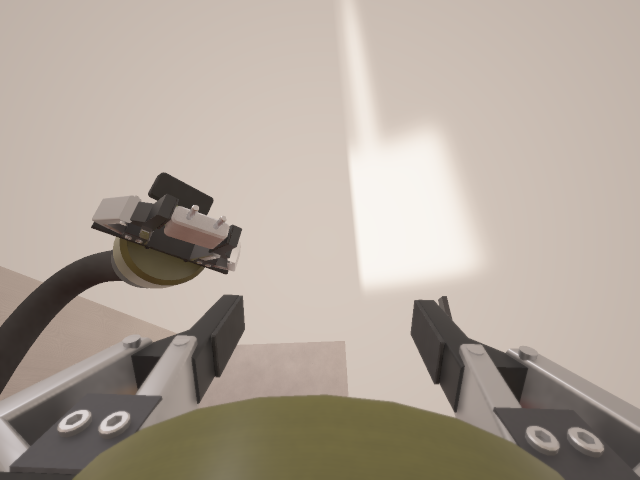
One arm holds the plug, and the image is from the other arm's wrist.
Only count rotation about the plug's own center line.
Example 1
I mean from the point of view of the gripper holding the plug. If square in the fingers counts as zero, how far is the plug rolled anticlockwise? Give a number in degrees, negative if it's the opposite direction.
-2
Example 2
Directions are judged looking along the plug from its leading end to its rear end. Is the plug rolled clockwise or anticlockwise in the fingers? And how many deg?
2° anticlockwise
